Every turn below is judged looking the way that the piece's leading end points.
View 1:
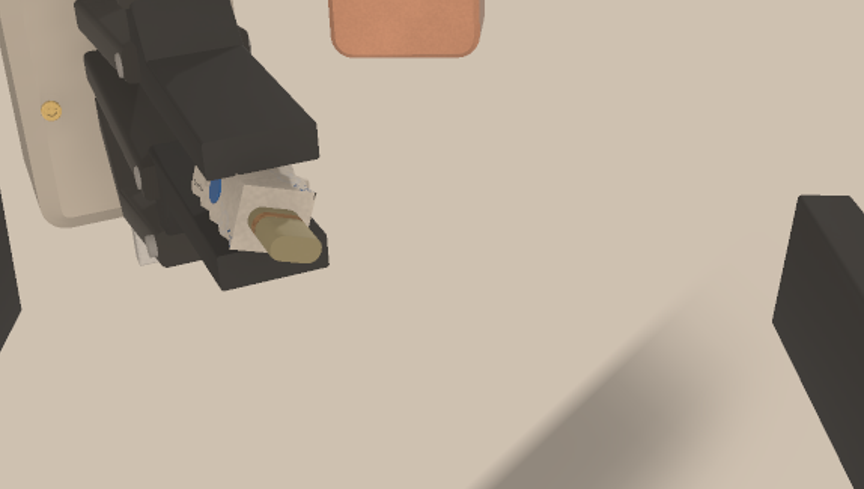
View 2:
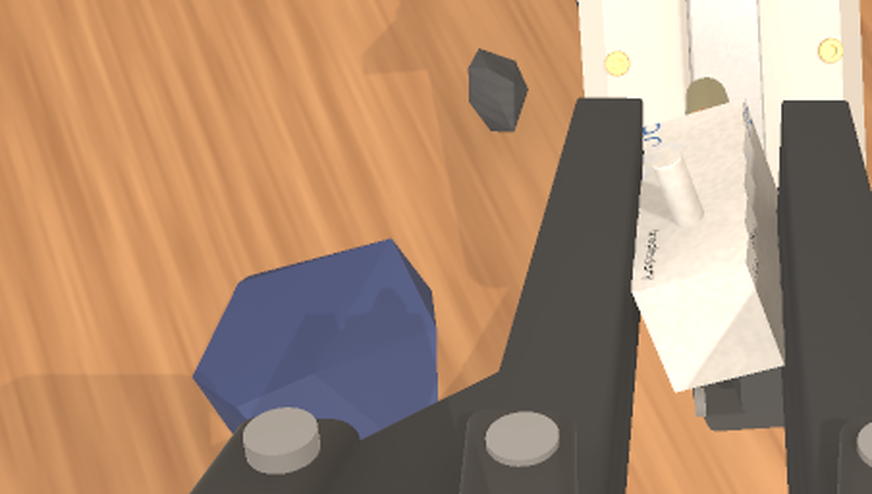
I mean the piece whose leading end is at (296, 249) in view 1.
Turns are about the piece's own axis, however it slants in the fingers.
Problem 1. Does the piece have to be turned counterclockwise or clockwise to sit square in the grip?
clockwise
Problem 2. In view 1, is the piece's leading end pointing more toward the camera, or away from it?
toward
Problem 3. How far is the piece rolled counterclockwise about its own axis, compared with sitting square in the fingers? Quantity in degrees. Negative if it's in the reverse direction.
19
